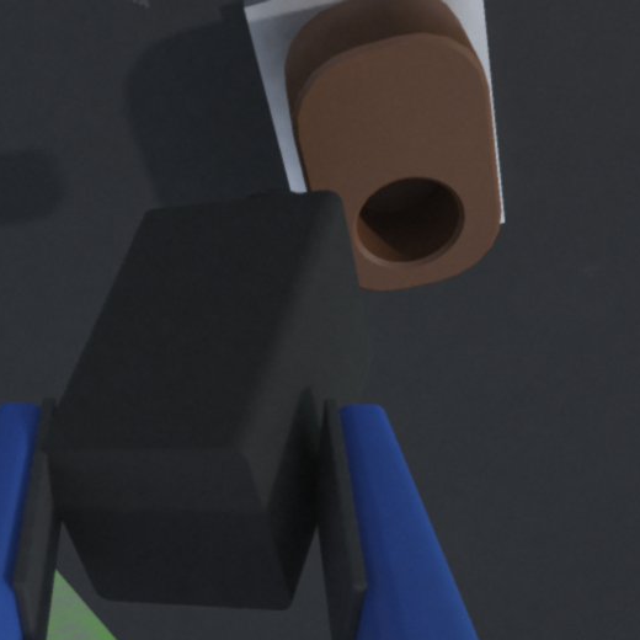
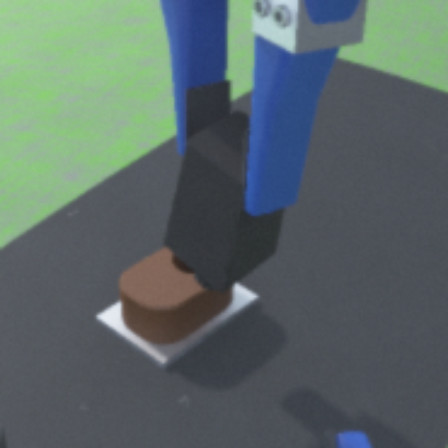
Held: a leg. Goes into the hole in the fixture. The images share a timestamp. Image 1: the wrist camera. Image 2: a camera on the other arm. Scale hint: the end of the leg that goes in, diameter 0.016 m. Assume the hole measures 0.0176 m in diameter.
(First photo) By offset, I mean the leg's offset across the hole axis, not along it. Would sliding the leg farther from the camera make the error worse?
No
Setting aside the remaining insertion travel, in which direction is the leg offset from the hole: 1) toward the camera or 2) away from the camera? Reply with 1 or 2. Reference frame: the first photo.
1
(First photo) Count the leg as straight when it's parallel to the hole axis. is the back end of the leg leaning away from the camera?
no
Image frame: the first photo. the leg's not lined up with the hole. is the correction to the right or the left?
to the right
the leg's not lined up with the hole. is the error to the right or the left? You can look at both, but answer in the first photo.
to the left
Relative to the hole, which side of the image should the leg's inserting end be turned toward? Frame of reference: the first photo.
Left
